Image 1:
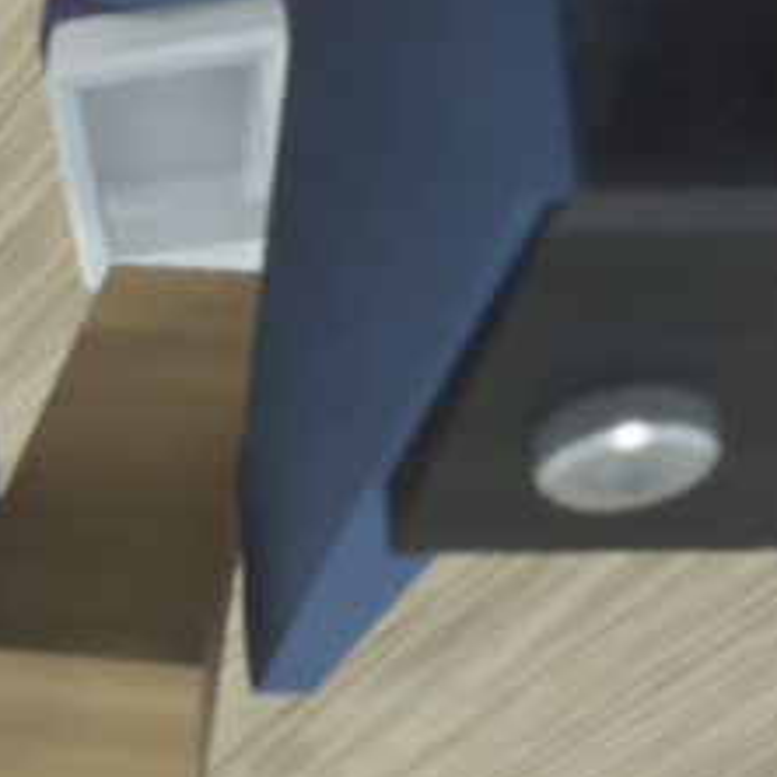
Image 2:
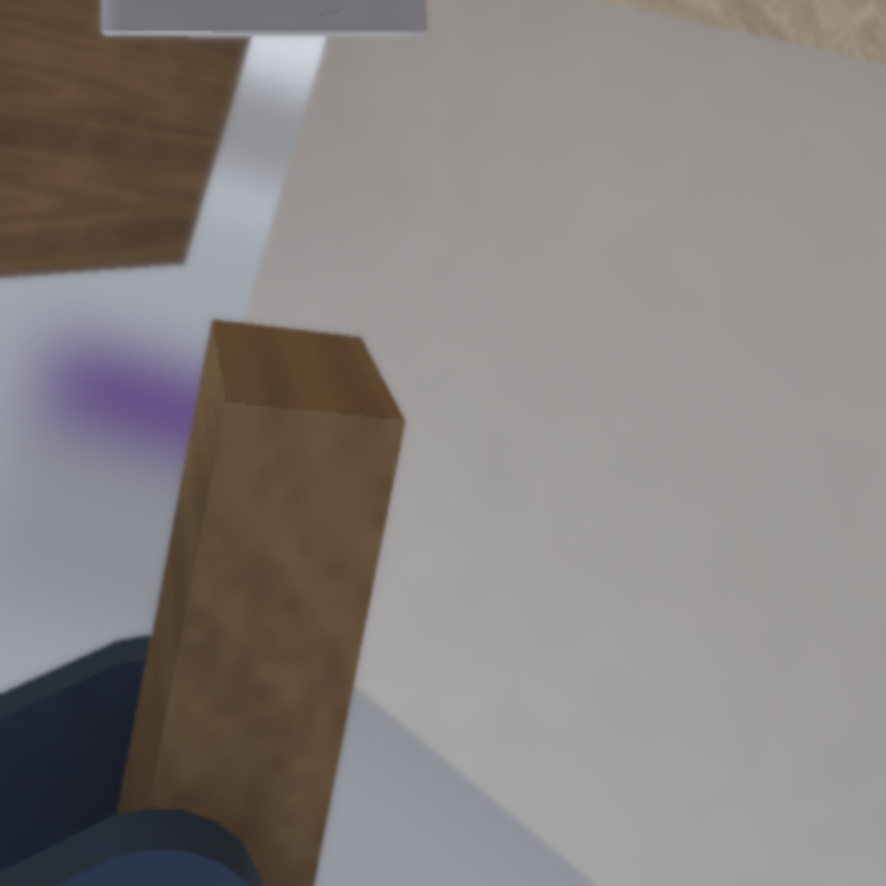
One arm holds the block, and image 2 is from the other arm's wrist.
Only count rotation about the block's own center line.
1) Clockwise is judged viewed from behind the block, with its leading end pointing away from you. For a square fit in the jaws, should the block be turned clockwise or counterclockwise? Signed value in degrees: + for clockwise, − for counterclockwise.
-1

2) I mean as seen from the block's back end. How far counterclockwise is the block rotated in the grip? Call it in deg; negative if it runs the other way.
-1
